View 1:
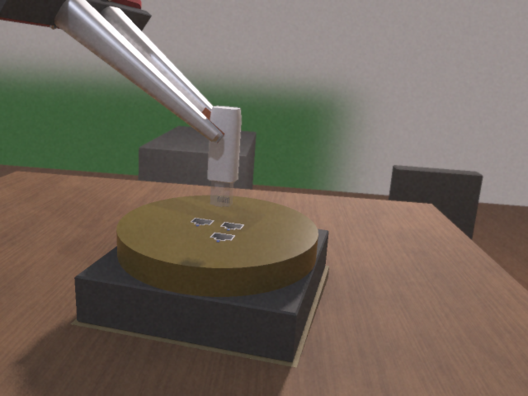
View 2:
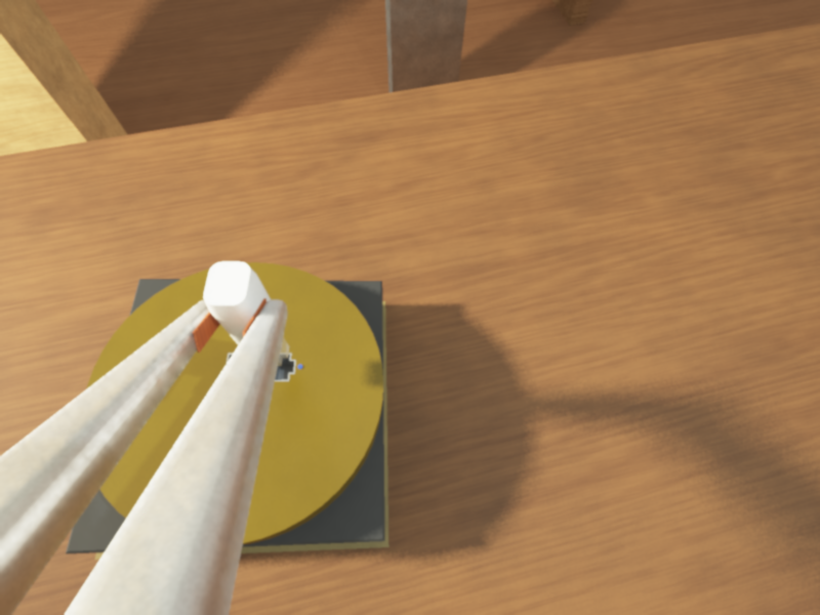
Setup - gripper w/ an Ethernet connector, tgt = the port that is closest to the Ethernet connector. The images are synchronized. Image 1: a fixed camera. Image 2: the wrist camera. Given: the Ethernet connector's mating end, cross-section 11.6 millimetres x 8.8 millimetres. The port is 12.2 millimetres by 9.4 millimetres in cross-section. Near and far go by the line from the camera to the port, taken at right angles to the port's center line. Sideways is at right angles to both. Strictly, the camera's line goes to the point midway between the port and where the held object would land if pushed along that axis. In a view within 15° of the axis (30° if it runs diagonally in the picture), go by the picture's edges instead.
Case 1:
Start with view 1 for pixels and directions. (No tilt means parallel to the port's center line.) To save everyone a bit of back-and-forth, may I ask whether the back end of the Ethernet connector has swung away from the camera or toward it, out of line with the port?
Away

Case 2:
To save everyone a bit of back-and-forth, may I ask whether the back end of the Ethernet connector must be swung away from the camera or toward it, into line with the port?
Toward

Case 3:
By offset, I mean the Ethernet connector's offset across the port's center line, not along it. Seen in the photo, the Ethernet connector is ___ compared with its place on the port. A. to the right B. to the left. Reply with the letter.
B

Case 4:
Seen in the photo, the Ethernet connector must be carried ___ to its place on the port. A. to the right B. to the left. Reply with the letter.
A

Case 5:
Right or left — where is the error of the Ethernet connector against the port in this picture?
Left

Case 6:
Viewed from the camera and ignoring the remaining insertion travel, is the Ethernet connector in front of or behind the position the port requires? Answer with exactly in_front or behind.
in_front

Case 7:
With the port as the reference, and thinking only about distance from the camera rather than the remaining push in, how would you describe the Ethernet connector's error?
Closer to the camera than the target
